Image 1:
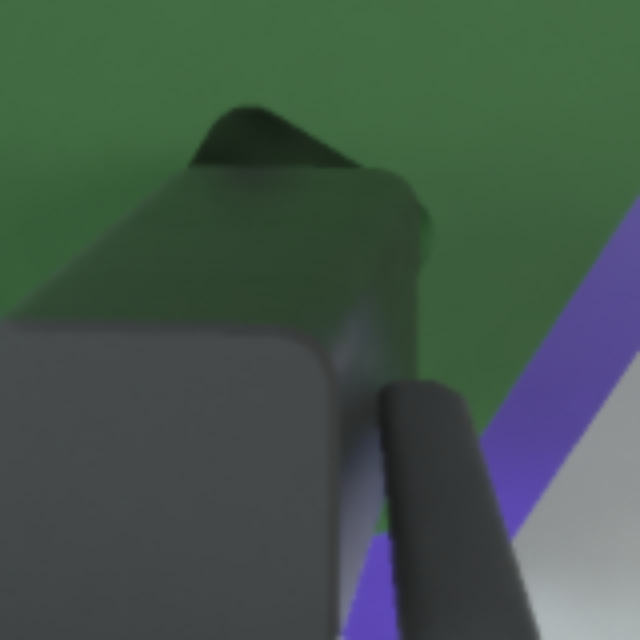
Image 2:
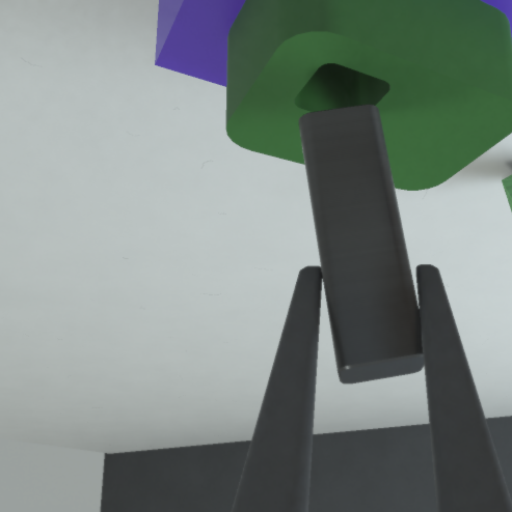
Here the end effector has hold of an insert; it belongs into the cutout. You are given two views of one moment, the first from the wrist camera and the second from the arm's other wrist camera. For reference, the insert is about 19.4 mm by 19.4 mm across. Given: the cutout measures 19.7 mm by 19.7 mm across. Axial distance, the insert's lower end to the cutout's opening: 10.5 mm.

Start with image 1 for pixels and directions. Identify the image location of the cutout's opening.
[277, 262]

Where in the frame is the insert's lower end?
[287, 297]

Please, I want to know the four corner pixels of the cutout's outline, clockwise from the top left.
[234, 88], [452, 221], [318, 430], [104, 304]

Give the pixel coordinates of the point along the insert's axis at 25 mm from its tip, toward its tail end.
[242, 365]

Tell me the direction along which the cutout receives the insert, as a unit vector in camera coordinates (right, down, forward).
[0.02, -0.29, 0.96]

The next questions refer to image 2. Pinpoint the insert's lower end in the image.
[339, 129]

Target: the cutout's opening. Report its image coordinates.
[341, 95]

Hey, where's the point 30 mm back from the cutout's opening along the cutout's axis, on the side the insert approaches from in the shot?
[346, 201]

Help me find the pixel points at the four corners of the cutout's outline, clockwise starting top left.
[325, 59], [395, 84], [355, 125], [289, 105]

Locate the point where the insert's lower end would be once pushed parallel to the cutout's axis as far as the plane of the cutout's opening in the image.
[338, 93]

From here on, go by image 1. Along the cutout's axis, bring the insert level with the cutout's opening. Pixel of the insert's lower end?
[288, 269]

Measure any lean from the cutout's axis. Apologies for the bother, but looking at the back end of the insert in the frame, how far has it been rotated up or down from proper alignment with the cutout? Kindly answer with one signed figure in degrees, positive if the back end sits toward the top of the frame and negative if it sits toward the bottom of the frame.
+2°

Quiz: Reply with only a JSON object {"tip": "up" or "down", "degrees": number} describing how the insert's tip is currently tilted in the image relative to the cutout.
{"tip": "down", "degrees": 2}

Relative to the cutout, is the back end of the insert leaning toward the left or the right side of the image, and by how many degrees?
Toward the left side, 7 degrees

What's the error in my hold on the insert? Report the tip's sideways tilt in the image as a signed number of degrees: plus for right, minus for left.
7°

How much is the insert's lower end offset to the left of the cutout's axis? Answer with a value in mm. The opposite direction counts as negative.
-0.8

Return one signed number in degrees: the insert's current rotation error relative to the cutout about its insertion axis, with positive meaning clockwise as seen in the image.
-32

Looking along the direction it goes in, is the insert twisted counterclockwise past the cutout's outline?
Yes.
